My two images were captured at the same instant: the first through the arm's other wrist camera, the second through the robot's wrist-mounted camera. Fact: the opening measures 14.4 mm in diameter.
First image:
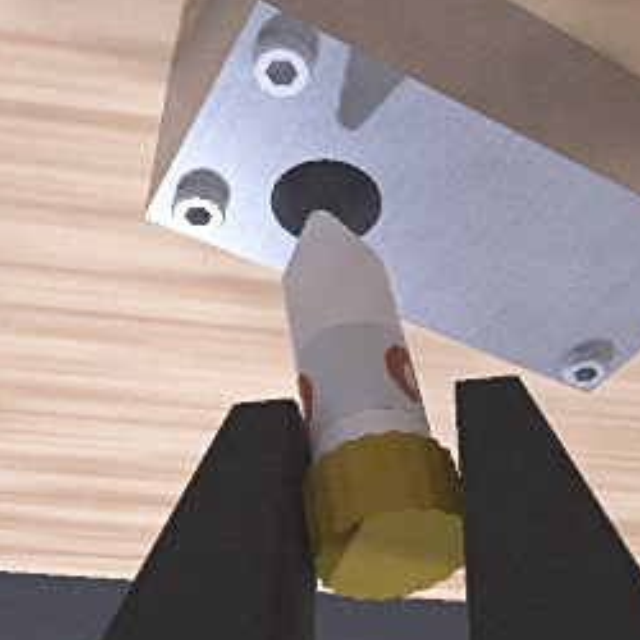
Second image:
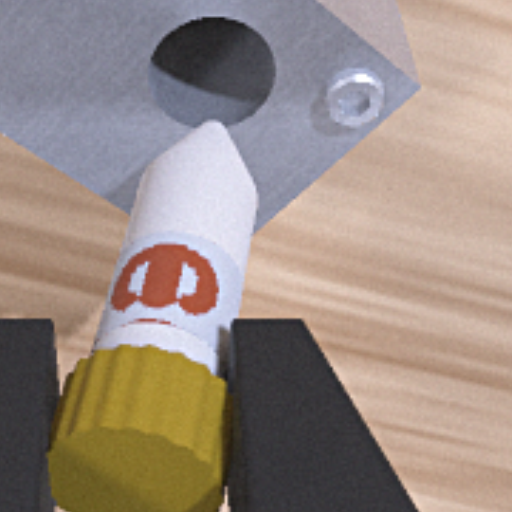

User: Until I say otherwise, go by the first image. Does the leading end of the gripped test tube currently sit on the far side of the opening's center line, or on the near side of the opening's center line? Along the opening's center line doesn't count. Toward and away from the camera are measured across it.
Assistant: Near side

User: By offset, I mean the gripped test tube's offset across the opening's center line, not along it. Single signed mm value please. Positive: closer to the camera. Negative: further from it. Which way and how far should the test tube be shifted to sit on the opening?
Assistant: -3.1

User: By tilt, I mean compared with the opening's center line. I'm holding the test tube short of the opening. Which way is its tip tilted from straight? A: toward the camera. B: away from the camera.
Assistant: B

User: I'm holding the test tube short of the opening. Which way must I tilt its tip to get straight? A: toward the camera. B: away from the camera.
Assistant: A

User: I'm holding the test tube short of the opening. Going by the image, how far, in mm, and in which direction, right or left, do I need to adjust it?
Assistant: 0.7 mm, right

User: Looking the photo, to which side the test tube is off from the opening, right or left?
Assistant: Left

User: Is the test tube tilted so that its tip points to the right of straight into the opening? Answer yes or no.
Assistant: no

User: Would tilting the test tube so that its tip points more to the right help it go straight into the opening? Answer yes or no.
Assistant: yes

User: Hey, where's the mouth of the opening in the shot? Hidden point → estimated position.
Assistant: x=326, y=204

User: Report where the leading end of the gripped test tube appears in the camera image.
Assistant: x=320, y=220

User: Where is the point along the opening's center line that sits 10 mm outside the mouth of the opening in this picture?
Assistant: x=324, y=259

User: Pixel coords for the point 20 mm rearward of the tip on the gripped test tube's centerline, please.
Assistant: x=346, y=335

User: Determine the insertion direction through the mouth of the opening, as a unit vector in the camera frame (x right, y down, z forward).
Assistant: [-0.01, -0.82, 0.57]

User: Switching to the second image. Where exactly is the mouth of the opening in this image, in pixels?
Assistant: x=211, y=75

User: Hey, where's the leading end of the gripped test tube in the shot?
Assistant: x=212, y=132

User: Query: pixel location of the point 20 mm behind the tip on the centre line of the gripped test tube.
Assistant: x=185, y=251

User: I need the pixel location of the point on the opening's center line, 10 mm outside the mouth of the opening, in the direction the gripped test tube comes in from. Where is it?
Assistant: x=215, y=126

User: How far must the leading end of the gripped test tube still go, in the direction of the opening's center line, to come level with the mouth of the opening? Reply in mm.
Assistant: 6.4 mm

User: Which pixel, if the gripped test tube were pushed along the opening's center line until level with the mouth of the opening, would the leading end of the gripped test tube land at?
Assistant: x=210, y=99

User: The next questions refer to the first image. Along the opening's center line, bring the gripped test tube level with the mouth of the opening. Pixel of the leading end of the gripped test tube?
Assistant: x=321, y=185
